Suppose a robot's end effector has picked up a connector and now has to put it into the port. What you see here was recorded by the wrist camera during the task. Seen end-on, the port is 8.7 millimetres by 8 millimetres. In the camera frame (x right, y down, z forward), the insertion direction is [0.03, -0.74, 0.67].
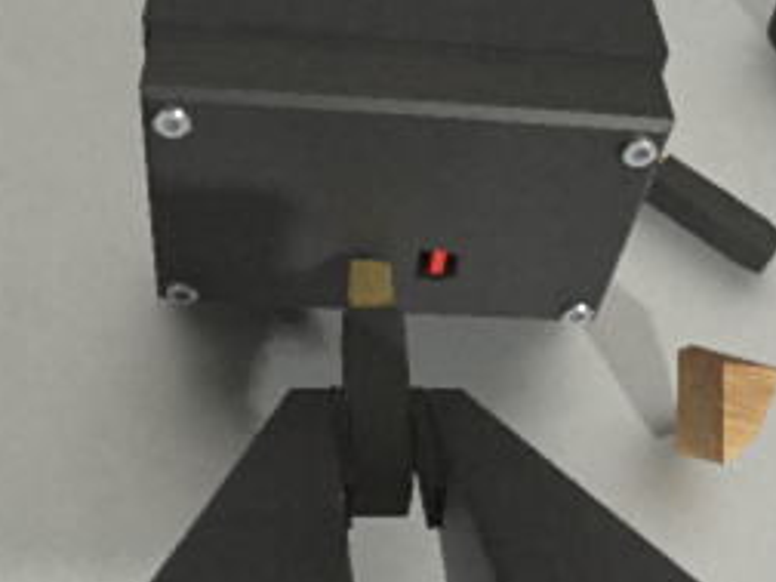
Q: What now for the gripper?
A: Swing the connector's rear end 3° to the left and 3° further from the camera, pivoting on its tip. Move the connector 13 mm to the right and 2 mm further from the camera. Then guide it straight in.
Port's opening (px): [438, 265]
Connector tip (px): [369, 273]
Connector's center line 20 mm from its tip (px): [374, 360]
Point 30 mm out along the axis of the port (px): [444, 402]
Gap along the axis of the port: 3 mm
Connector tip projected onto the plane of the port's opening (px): [369, 260]
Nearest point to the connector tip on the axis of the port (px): [438, 278]
